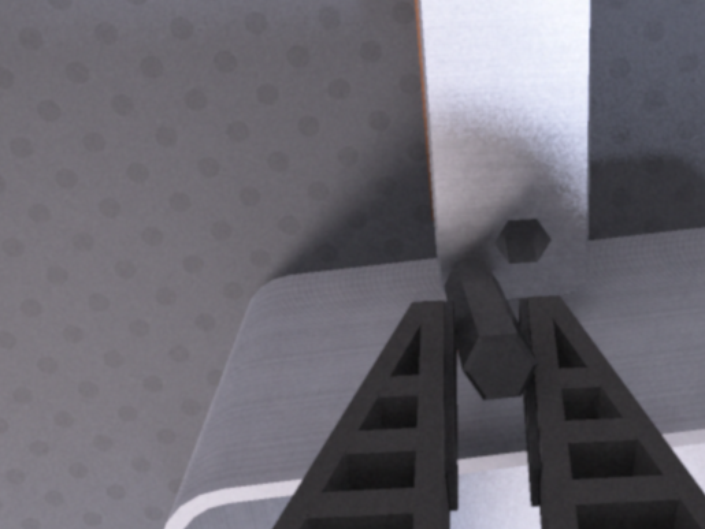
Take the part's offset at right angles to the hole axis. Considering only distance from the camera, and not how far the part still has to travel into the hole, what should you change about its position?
Move it closer to the camera
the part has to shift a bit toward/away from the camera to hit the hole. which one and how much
toward, 6 mm
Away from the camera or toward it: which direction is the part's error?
Away from the camera.
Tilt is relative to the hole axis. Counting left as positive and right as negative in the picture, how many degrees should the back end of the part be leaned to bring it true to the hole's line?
4.3°
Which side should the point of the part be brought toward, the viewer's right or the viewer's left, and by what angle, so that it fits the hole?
The viewer's right, 4.3°
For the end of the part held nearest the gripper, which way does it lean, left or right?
right
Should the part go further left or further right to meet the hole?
right
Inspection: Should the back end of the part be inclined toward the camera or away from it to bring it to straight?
The back end should be inclined 19.7° away from the camera.
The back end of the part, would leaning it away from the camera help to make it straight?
Yes
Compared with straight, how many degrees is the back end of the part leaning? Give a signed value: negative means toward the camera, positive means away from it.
-19.7°
